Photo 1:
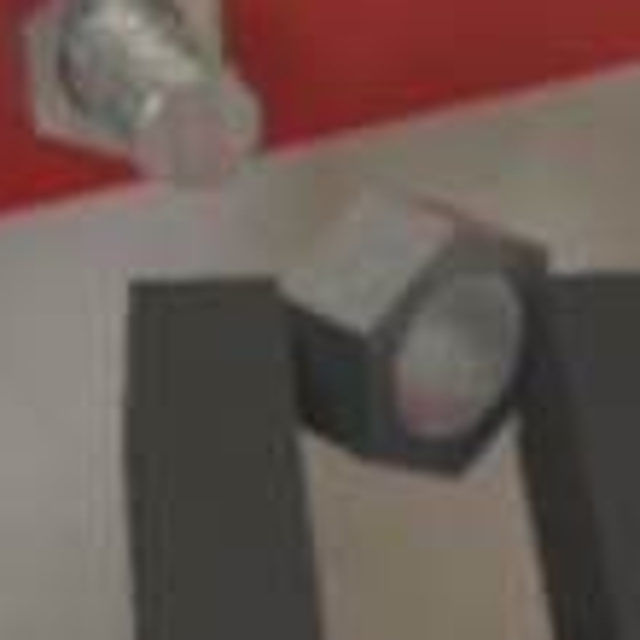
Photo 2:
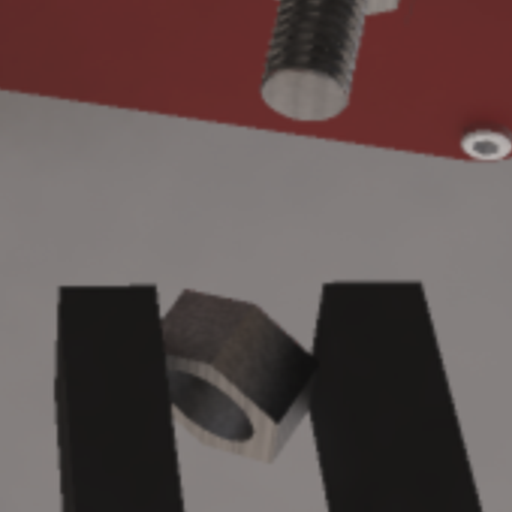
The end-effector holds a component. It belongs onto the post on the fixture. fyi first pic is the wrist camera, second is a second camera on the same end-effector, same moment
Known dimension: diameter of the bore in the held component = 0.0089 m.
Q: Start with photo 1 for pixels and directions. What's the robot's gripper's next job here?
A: Swing the component's tail end 20° to the left, pivoting on its leading end. Then guide it straight on.

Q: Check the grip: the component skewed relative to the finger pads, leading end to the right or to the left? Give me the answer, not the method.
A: left
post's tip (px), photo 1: (201, 134)
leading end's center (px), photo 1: (366, 311)
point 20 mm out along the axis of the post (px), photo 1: (330, 268)
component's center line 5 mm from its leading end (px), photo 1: (434, 343)
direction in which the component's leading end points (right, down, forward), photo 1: [-0.59, -0.34, 0.73]
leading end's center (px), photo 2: (250, 345)
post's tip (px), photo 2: (302, 97)
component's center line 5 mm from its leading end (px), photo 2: (218, 390)
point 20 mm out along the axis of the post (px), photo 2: (260, 289)
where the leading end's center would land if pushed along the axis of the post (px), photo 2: (305, 97)
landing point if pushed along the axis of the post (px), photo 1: (197, 135)
